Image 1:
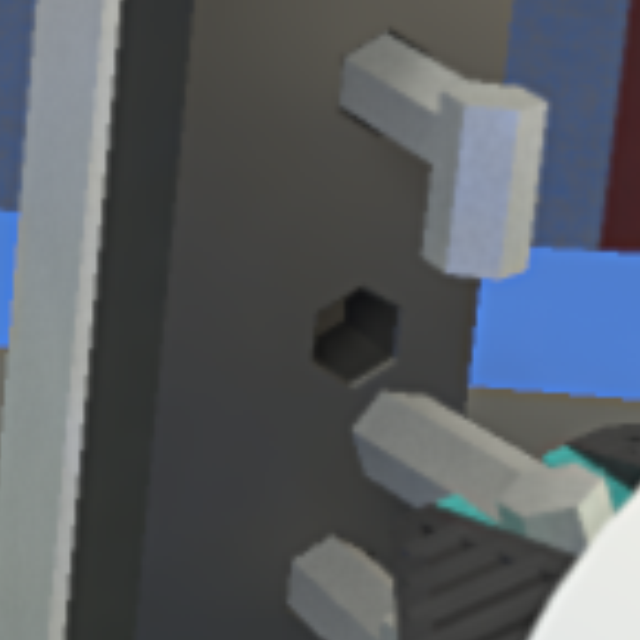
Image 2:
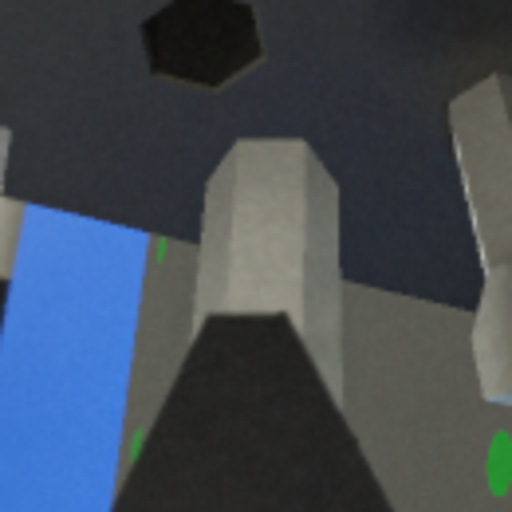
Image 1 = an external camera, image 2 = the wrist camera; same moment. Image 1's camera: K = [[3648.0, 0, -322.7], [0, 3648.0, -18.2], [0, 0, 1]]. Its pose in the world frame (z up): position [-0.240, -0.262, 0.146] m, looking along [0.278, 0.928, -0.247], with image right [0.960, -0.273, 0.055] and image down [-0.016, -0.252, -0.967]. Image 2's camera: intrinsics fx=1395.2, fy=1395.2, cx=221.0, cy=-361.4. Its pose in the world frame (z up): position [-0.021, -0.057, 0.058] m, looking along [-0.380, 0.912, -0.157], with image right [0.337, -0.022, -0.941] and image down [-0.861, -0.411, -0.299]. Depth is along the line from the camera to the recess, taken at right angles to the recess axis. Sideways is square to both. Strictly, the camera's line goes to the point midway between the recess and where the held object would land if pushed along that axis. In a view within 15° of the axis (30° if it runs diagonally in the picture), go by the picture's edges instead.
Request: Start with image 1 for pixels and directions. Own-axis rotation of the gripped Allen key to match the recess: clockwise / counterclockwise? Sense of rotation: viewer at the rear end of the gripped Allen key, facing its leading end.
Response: Clockwise
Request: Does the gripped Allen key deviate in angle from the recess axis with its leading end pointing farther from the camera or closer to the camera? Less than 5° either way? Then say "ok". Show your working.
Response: If it were straight, the gripped Allen key would be seen about 35° from end-on
It's seen about 32° from end-on
Its rear end leans 35 - 32 = 3° closer to the camera, so its leading end points farther from the camera
=> ok
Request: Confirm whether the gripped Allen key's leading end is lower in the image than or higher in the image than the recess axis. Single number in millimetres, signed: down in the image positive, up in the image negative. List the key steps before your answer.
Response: Leading end at (392, 433), recess at (357, 337)
Gap along the axis ≈ 10.6 mm
Pushed straight in, it lands at (340, 391)
Its miss has a component of 52.6 px down in the image
Scale that way ≈ 10.81 px/mm
Offset = 52.6 / 10.81 = 4.9 mm
=> 4.9
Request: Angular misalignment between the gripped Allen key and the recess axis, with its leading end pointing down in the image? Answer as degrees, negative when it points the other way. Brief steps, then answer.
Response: Leading end at (392, 433)
30 mm back along its center line: (561, 536)
If it were straight, that would be at (558, 567)
The difference has a component of 25.9 px up in the image
At about 12.16 px/mm, that's 25.9 / 12.16 = 2.1 mm
Its rear end leans asin(2.1 / 30) = 4° that way, so its leading end points down in the image
=> 4
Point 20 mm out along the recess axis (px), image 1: (459, 415)
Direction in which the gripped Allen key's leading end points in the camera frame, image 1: [-0.28, -0.17, 0.95]
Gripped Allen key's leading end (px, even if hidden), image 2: (272, 178)
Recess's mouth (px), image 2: (203, 42)
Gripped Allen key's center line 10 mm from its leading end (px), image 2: (267, 298)
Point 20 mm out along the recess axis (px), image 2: (206, 262)
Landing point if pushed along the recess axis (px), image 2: (264, 71)
